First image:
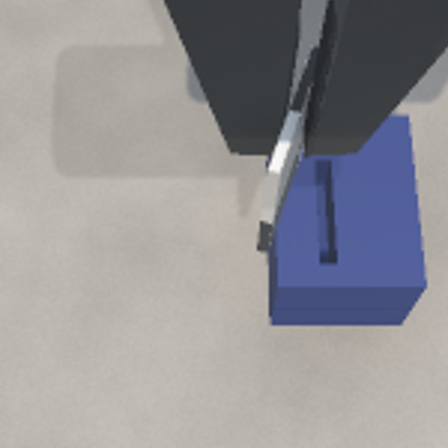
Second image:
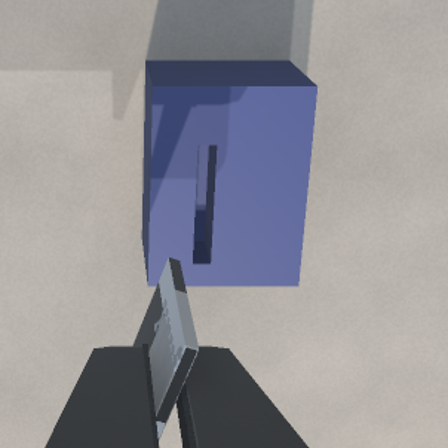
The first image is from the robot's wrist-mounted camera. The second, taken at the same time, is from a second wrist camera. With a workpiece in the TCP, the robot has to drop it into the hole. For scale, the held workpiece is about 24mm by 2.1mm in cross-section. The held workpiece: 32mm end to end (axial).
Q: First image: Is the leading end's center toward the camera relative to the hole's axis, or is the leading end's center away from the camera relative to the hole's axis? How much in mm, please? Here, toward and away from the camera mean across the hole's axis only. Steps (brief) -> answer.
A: The first image: leading end at (281, 196), hole at (325, 210)
The second image: leading end at (150, 316), hole at (204, 206)
Let g be the gap along the axis, d the offset away from the first image's camera, and s the offset to the right in the first image
s ≈ -9.5 mm
In the first image it looks 0.1 mm out along the axis: 0.44 g + 0.9 d + 0.05 s = 0.1
In the second image it looks 15.7 mm out along the axis: 0.36 g - 0.77 d + 0.53 s = 15.7
Solving: g = 28.8 mm, d = -13.5 mm
=> 13.5 mm toward
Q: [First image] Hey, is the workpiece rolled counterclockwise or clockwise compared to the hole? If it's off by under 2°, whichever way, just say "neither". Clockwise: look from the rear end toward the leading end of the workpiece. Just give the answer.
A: clockwise
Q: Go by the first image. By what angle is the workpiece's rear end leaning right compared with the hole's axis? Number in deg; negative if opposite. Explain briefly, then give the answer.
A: Leading end at (281, 196)
30 mm back along its center line: (295, 113)
If it were straight, that would be at (295, 113)
The difference has a component of 0.0 px left
At about 6.36 px/mm, that's 0.0 / 6.36 = 0.0 mm
Its rear end leans asin(0.0 / 30) = 0° that way
=> 0
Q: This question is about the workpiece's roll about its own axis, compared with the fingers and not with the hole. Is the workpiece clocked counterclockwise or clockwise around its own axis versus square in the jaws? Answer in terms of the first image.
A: clockwise
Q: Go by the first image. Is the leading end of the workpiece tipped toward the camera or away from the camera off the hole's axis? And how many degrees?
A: 0°
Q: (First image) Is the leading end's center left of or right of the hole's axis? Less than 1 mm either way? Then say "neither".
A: left
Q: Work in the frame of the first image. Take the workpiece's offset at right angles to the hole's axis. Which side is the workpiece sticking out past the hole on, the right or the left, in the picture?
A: left
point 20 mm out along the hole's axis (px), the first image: (337, 168)
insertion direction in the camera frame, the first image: [0.00, 0.39, 0.92]
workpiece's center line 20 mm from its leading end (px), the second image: (157, 374)
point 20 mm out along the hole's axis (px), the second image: (216, 242)
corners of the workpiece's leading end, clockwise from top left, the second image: (168, 256), (179, 260), (133, 373), (122, 370)
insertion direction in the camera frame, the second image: [0.00, -0.38, 0.93]
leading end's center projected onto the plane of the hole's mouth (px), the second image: (142, 254)
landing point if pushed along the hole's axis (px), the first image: (271, 254)
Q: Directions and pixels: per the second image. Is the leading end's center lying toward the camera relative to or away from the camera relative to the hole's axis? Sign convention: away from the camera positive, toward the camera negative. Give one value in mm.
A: 7.5
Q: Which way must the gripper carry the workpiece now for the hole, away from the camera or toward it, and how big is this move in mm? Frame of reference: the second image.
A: Toward the camera, 7.5 mm.
